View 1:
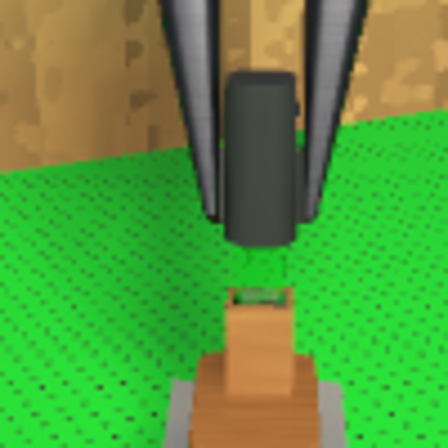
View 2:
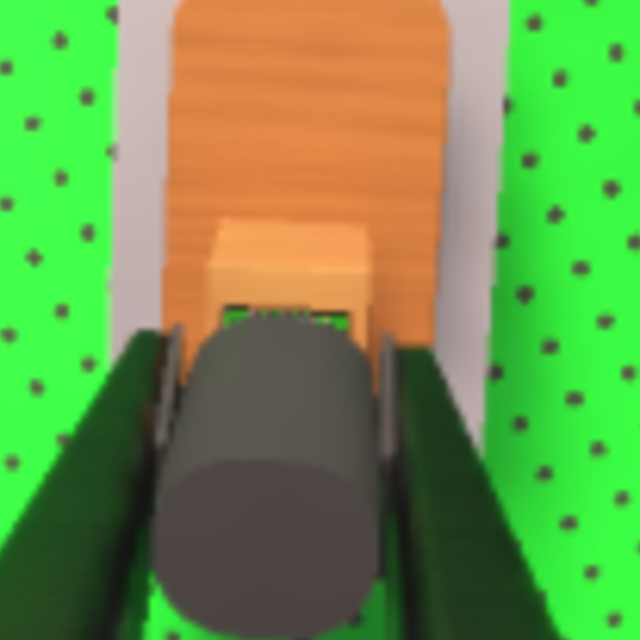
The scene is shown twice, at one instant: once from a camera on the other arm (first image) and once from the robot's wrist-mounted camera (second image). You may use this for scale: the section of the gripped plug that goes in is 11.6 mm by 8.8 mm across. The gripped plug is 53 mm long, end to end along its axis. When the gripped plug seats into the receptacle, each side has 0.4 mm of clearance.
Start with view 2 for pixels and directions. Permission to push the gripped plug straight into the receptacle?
Yes. It's lined up and straight, so push it straight in.
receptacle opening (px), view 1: (260, 299)
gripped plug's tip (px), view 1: (259, 298)
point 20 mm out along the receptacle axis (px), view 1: (261, 218)
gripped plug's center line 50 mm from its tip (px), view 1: (261, 88)
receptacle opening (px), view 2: (285, 345)
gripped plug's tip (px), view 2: (286, 346)
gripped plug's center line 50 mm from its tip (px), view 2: (266, 537)
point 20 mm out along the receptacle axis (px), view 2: (278, 409)
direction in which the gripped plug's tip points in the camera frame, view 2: [-0.02, -0.13, 0.99]
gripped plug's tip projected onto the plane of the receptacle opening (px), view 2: (286, 346)
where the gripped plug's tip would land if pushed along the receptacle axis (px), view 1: (259, 299)
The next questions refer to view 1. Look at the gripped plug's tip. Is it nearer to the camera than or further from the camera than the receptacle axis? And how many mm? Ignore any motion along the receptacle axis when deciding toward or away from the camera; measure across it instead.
further, 0.1 mm
